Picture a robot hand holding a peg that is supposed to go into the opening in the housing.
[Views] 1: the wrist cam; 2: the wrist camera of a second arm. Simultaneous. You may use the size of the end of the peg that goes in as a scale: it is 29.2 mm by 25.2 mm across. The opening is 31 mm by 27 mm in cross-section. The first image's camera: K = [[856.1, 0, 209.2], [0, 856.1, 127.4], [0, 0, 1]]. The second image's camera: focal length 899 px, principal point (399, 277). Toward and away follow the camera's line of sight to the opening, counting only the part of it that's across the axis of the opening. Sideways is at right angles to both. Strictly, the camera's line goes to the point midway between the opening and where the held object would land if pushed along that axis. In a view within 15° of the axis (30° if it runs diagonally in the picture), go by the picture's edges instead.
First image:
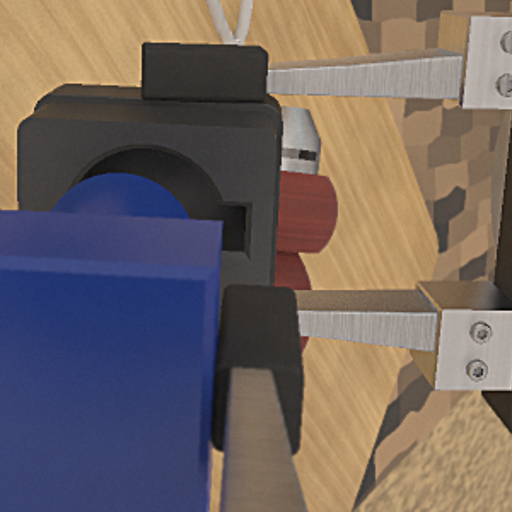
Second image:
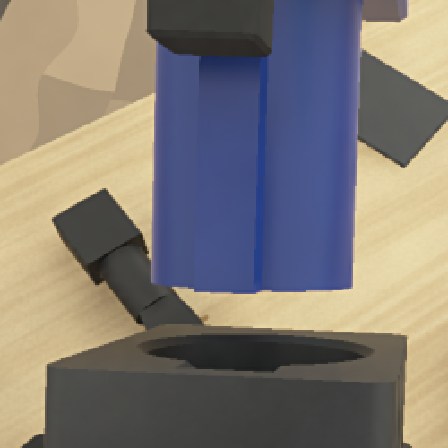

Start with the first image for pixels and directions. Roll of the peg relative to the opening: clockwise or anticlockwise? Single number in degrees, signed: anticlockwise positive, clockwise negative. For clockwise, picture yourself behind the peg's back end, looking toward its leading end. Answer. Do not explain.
0
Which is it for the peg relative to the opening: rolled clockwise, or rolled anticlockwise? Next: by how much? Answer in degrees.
0 degrees
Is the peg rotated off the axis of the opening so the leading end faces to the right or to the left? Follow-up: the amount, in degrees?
0 degrees
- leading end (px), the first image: (120, 247)
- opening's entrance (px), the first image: (143, 225)
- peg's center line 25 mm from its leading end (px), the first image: (91, 309)
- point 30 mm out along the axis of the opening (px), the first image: (114, 292)
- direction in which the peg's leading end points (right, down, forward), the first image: [0.05, -0.20, 0.98]
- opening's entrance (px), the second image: (257, 347)
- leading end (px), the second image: (253, 283)
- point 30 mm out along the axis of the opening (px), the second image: (266, 103)
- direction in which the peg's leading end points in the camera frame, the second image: [-0.04, 1.00, 0.05]
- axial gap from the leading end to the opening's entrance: 8 mm
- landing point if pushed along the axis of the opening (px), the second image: (251, 344)
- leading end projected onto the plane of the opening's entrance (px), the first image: (127, 232)
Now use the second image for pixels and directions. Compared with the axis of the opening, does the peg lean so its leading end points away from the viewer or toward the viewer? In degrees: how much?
0 degrees
